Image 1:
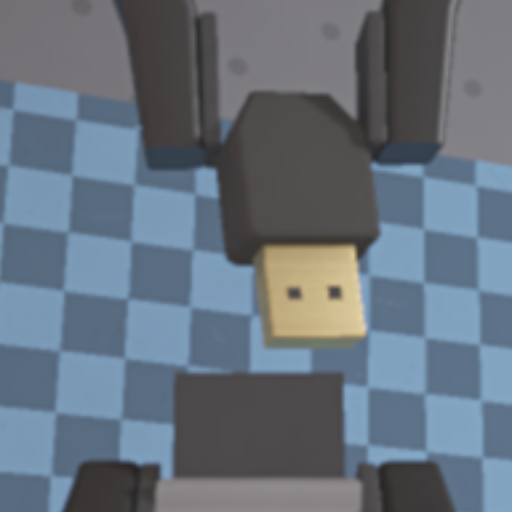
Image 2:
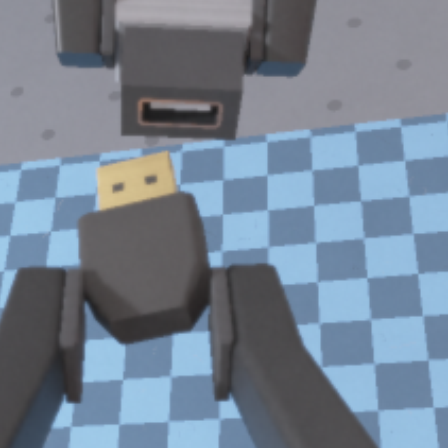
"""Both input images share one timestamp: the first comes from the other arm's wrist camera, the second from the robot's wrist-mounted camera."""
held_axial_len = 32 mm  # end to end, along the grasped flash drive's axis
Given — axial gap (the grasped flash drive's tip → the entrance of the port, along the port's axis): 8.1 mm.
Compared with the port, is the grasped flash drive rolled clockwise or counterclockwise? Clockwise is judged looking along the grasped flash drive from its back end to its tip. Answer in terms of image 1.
Counterclockwise

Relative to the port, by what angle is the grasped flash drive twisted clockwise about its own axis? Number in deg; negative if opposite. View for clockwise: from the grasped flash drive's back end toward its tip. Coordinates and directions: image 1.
-16

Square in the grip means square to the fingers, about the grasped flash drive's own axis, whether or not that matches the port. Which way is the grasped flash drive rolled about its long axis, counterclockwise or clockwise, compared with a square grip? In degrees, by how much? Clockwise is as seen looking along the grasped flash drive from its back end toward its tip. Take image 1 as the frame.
Counterclockwise, 14°

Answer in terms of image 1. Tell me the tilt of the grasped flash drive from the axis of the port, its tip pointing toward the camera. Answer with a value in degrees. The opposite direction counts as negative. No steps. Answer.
-7

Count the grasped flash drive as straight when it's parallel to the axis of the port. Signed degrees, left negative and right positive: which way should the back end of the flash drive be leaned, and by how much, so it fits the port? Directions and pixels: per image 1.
+6°

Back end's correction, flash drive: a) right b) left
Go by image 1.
a

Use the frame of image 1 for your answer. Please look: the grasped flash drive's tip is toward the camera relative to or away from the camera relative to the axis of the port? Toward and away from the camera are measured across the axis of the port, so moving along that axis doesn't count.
Away

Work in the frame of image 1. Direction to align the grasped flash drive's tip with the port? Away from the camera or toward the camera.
Toward
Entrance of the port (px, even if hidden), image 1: (259, 391)
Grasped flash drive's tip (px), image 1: (314, 343)
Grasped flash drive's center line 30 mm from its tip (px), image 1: (286, 118)
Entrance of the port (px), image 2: (179, 113)
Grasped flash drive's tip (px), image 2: (135, 167)
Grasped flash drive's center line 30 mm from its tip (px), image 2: (150, 315)
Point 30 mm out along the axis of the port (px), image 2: (176, 268)
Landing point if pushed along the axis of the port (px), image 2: (137, 129)
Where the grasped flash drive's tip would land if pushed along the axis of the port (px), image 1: (315, 405)

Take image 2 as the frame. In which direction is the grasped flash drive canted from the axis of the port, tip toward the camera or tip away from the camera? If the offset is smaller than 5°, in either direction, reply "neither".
Away

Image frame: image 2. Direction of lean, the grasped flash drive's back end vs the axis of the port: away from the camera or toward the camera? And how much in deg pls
Toward, 7°
